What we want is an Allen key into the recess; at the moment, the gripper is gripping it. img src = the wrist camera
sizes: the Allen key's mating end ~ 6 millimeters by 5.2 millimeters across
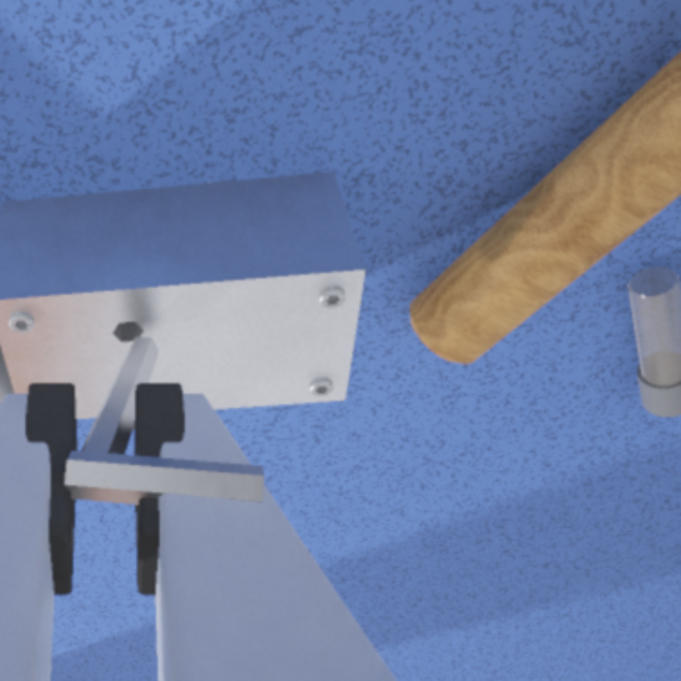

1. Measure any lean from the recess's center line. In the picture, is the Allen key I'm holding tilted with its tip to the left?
No
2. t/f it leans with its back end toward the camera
true
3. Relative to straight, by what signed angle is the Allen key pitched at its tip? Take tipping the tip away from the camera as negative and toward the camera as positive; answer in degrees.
-30°
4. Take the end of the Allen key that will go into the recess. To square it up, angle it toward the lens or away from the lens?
Toward the lens
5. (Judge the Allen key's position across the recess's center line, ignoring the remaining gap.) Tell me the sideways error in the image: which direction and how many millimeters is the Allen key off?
Right, 2.9 mm
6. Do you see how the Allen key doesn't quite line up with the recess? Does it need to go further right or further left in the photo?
It needs to go further left.
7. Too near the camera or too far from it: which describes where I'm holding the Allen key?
Too far from it.
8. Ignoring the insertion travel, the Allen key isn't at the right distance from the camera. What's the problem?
It's too far from the camera.
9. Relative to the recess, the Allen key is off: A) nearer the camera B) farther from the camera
B
